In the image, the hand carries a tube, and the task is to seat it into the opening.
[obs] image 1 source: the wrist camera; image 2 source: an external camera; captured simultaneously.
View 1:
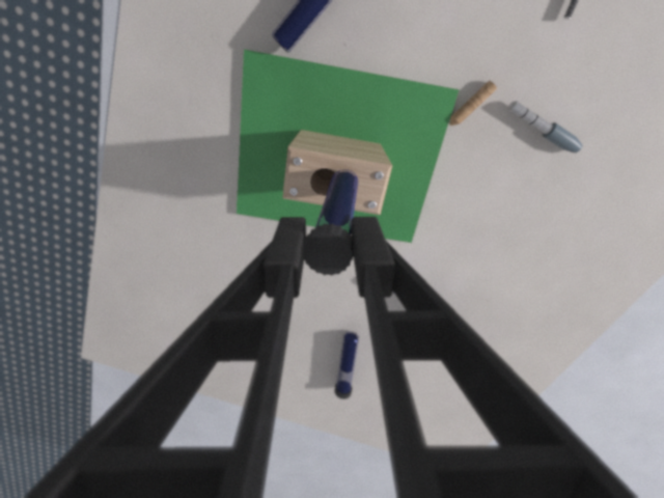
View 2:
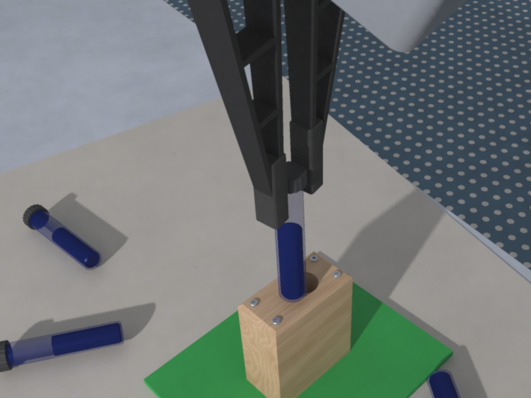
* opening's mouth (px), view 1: [324, 182]
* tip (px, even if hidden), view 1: [345, 181]
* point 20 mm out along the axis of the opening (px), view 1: [322, 194]
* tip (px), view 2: [292, 293]
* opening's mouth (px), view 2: [303, 282]
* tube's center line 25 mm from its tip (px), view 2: [290, 251]
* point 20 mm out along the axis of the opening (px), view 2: [302, 253]
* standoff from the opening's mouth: 0.2 cm
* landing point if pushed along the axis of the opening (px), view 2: [293, 297]
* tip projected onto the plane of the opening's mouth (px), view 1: [345, 180]
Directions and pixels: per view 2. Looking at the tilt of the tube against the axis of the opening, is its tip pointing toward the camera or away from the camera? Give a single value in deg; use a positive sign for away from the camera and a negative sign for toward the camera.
-7
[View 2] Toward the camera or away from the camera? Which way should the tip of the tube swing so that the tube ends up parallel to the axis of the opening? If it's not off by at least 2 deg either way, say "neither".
away
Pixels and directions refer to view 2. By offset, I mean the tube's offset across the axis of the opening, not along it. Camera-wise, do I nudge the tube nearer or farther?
farther
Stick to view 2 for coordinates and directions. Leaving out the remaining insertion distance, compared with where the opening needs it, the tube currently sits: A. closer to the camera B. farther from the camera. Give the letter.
A
